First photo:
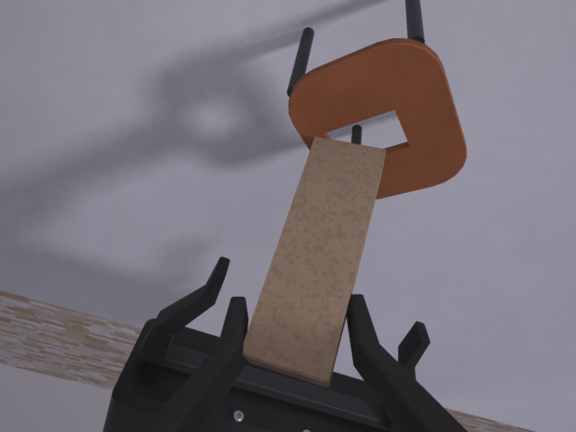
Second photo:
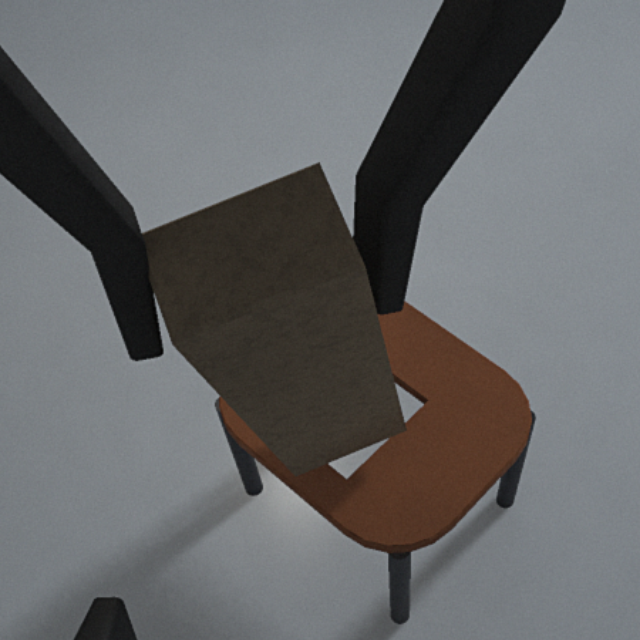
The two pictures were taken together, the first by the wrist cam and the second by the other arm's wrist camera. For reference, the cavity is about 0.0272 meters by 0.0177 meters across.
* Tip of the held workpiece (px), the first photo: [349, 155]
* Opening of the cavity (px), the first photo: [366, 140]
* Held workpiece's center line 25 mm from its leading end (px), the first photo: [332, 212]
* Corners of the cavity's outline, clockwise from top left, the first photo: [323, 133], [394, 109], [409, 146], [342, 165]
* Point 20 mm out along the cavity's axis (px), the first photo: [364, 177]
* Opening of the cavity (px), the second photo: [359, 415]
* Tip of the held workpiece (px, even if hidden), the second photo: [338, 420]
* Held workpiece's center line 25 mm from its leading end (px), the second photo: [319, 384]
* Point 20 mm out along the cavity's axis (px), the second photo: [355, 365]
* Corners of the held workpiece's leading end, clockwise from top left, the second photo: [274, 412], [377, 369], [403, 429], [298, 473]
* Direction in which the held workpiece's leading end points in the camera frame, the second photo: [0.07, 0.26, 0.96]
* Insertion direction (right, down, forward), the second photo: [0.00, 0.51, 0.86]
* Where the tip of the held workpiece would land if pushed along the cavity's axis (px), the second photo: [340, 434]
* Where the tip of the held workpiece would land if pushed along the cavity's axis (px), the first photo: [350, 145]
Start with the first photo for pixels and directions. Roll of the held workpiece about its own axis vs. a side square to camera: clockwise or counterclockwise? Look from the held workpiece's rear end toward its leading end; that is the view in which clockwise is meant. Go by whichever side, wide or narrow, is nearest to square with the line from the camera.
Counterclockwise
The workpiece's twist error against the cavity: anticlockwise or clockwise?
The twist error is clockwise.
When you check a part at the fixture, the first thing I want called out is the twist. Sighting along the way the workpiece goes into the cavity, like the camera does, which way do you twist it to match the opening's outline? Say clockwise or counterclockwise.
counterclockwise
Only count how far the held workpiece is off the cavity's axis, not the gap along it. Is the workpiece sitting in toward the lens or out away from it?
out
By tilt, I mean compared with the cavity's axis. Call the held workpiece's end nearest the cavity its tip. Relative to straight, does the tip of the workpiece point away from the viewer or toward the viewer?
toward
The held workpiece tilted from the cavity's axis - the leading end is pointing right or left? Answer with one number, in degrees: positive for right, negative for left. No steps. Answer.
10
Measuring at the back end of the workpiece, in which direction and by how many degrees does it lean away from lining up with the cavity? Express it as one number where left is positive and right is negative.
+10°
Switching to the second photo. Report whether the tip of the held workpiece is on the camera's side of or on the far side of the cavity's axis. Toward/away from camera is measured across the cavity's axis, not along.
Camera's side
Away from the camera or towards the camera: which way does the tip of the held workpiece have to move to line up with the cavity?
Away
